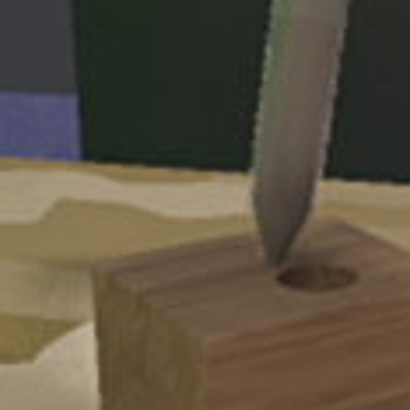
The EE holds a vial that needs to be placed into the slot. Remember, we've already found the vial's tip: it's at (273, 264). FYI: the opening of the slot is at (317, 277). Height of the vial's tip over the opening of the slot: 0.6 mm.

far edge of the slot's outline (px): (316, 264)
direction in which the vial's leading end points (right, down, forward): [-0.13, 0.90, 0.41]
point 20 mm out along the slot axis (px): (316, 199)
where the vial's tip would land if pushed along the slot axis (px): (273, 267)
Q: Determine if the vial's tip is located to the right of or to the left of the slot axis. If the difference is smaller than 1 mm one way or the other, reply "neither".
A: left
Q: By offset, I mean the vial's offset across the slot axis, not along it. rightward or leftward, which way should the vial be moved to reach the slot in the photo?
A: rightward
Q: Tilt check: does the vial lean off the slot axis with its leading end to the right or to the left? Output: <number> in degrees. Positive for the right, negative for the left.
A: -8
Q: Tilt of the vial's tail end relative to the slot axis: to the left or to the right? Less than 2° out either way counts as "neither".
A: right
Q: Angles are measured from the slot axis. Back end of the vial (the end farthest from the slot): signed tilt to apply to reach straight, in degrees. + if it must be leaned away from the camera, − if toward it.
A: 7°
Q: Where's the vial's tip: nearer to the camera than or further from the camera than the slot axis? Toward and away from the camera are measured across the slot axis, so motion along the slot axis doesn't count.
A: further
